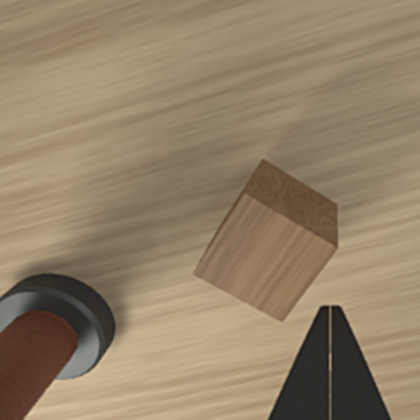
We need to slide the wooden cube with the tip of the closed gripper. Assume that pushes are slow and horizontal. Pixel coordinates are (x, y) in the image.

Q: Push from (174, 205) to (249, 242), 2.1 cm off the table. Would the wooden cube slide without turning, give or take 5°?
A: No
